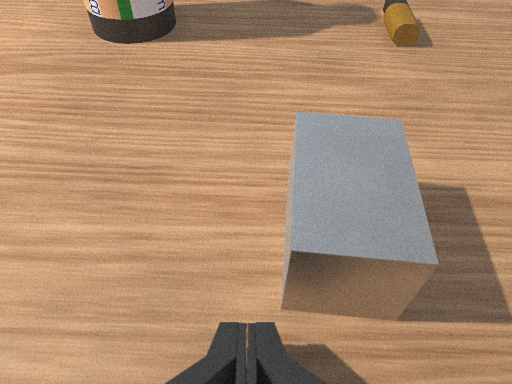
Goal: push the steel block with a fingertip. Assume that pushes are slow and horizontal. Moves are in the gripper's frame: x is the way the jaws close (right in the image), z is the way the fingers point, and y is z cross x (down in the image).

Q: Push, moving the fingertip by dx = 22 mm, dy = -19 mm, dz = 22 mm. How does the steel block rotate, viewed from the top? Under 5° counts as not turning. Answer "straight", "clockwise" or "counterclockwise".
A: straight

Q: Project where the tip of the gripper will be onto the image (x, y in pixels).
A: (314, 263)

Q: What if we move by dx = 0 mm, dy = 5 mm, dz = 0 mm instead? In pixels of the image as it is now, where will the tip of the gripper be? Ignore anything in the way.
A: (246, 369)

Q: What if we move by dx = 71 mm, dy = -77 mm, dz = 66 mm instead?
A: (418, 95)

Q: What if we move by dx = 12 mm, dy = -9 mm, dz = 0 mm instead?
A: (290, 324)

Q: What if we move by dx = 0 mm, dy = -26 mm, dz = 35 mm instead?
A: (248, 231)
